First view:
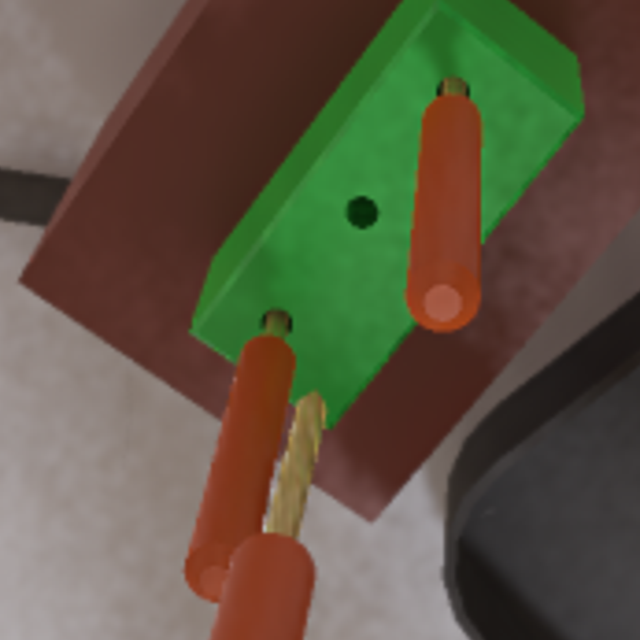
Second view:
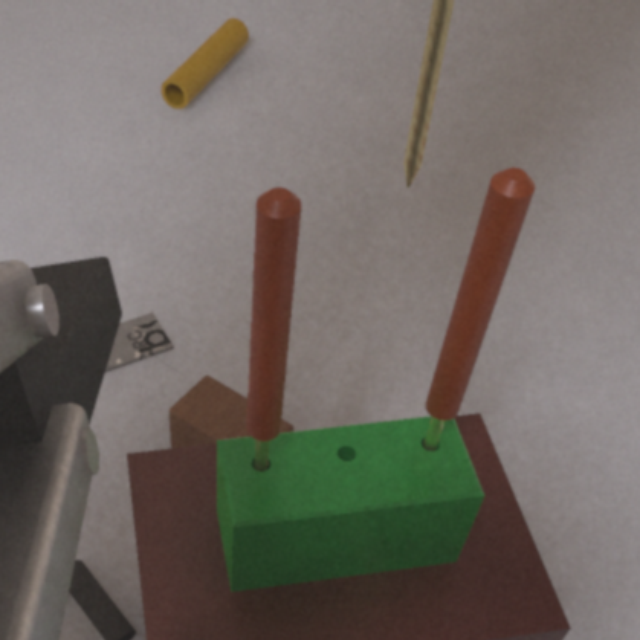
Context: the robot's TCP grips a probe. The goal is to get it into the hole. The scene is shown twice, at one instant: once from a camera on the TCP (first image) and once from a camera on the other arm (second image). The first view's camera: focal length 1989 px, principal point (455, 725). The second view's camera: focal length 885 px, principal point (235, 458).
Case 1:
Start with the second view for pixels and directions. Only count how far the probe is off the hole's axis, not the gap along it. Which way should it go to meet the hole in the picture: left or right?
Left
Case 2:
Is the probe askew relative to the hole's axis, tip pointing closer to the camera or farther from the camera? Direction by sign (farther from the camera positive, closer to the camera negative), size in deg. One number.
-1.3
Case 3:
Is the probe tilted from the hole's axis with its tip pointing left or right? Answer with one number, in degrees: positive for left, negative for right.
-0.7
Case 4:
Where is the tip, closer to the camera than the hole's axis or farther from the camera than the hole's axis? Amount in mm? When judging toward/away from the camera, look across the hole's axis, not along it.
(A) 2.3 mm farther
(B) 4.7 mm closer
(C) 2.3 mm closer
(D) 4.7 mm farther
D
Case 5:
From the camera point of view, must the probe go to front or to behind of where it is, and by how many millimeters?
To front, 4.7 mm
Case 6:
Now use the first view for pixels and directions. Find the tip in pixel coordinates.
(315, 391)
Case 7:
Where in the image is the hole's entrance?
(362, 212)
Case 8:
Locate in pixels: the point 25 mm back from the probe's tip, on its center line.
(291, 495)
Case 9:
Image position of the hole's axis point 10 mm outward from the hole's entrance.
(358, 237)
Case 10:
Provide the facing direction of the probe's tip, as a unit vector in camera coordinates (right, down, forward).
[0.04, -0.54, 0.84]
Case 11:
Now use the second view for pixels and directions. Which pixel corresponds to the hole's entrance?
(346, 453)
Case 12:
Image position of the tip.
(408, 187)
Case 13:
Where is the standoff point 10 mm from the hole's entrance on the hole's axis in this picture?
(351, 427)
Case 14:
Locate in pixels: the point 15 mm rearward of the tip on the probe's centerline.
(423, 107)
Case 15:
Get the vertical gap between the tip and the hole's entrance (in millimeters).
71.2
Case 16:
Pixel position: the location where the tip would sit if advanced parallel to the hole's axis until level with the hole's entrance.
(356, 439)
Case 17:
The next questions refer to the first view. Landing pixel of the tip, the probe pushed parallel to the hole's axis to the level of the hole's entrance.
(353, 177)
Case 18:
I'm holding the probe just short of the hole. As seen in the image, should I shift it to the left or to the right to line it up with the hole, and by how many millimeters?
To the right, 1.9 mm
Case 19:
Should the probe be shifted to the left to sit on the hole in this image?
No
